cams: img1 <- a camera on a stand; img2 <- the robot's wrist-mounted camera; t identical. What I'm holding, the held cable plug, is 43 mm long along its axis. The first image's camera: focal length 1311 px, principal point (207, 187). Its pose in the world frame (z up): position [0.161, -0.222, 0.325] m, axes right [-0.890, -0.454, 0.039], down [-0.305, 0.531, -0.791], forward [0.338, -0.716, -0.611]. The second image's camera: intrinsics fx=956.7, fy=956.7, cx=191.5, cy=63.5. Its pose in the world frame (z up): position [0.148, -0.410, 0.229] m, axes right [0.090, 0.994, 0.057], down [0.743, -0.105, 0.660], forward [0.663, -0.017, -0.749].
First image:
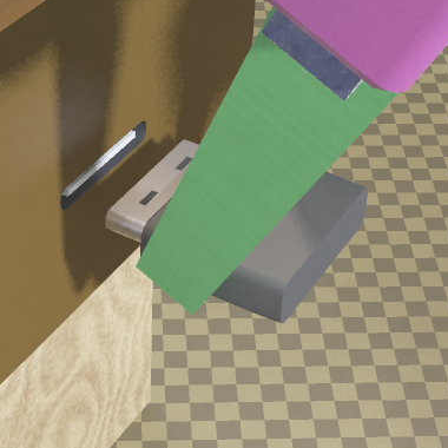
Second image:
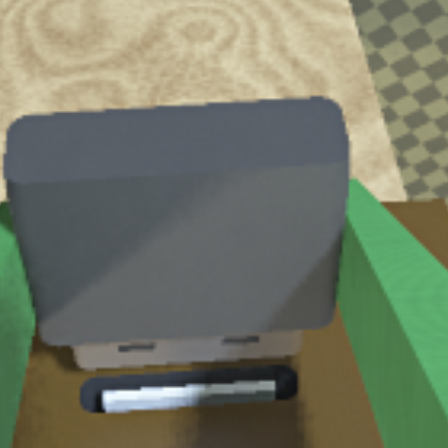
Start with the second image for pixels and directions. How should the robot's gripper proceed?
It's lined up and straight, so slide it straight in.
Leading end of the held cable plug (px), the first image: (146, 182)
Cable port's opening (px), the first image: (105, 164)
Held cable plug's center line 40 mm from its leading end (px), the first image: (313, 248)
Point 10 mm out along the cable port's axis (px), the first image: (144, 179)
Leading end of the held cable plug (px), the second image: (188, 347)
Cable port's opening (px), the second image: (189, 388)
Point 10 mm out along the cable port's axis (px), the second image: (187, 351)
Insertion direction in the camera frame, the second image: [0.03, 0.75, 0.66]
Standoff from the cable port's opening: 10.9 mm
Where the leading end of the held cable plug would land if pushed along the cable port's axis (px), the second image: (191, 387)
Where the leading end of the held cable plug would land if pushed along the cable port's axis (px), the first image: (104, 165)
